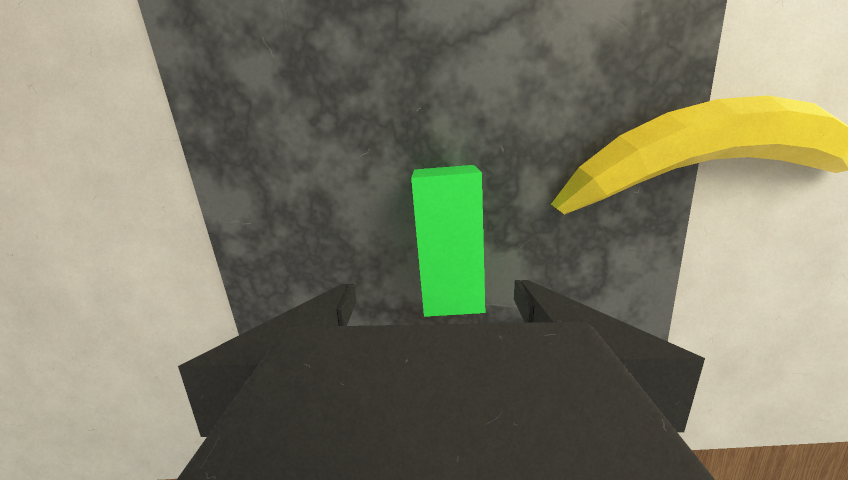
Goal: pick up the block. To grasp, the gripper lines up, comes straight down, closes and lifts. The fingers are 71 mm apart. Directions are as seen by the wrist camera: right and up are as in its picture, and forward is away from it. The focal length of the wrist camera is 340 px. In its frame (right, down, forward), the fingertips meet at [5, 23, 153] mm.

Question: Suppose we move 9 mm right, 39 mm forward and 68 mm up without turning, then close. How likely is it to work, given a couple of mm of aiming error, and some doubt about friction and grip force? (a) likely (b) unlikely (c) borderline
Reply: c
